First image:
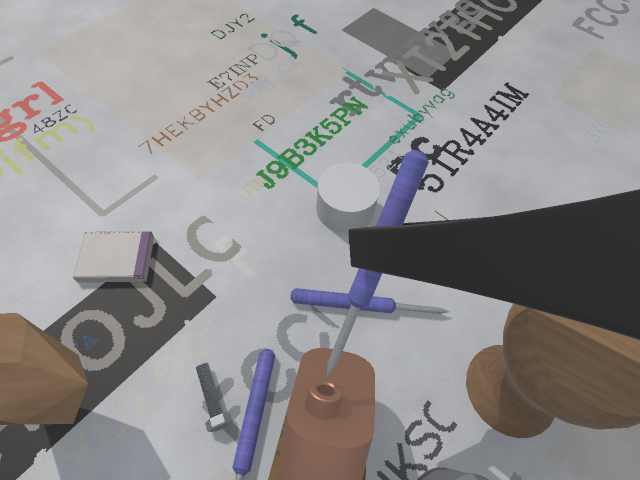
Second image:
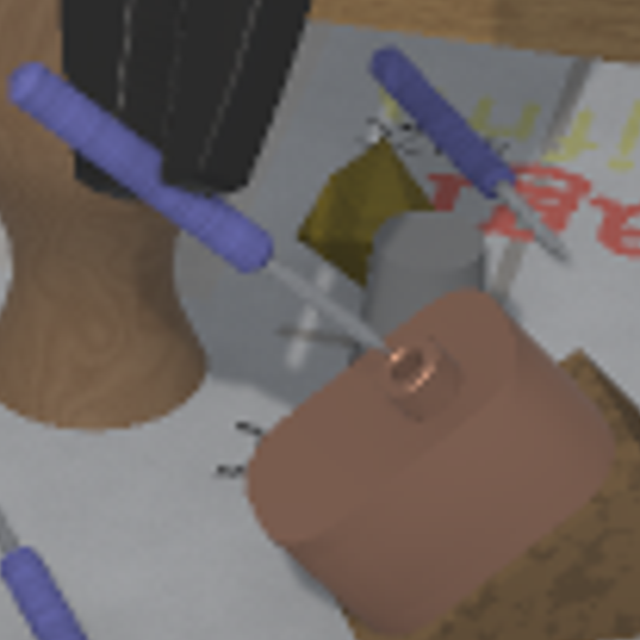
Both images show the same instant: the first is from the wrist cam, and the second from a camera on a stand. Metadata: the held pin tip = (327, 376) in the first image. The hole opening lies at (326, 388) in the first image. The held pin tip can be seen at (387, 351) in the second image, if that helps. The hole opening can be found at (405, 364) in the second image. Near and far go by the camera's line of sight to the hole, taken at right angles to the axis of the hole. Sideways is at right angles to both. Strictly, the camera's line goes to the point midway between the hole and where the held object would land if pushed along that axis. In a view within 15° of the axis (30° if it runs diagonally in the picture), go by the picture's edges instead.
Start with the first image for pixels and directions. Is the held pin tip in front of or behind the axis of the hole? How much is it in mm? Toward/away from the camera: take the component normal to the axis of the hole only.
0.5 mm behind
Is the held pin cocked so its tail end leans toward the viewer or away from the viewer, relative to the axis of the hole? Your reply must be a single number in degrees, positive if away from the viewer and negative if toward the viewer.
9.6
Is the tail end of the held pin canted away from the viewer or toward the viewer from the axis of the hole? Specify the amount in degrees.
9.6 deg away
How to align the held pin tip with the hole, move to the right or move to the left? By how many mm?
0.5 mm right
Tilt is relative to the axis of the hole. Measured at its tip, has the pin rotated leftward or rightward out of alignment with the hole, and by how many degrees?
Leftward, 10.3°
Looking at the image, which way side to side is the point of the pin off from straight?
Left
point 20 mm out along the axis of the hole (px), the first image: (336, 338)
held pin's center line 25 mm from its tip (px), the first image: (354, 309)
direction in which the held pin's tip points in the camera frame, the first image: [-0.35, 0.91, 0.20]
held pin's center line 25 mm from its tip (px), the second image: (271, 265)
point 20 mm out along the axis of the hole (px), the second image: (333, 293)
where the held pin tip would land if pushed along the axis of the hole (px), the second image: (403, 367)
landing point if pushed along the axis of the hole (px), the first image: (324, 387)
